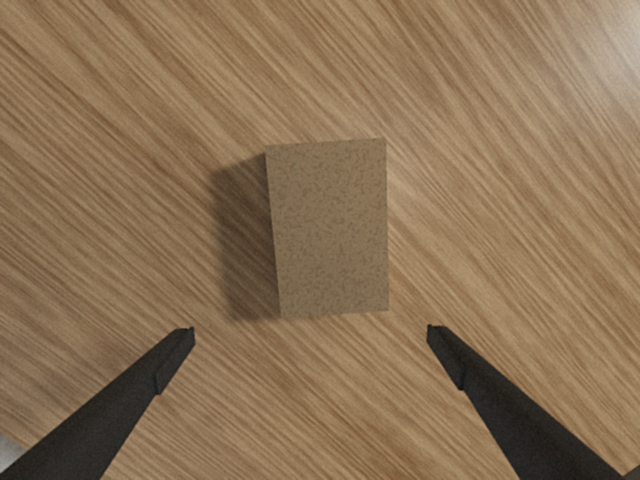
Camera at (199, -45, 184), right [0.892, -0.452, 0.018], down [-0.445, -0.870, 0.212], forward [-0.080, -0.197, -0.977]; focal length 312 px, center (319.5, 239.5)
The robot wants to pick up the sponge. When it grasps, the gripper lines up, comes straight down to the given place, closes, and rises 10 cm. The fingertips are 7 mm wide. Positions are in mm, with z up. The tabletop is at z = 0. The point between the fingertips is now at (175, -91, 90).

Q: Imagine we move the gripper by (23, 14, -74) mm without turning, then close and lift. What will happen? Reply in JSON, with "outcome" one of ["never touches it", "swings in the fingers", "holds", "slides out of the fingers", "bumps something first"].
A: {"outcome": "holds"}

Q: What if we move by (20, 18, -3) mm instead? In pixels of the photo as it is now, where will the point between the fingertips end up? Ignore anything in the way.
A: (341, 259)

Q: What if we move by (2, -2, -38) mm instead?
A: (319, 293)

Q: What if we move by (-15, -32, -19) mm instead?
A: (315, 387)

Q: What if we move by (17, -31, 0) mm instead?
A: (396, 386)
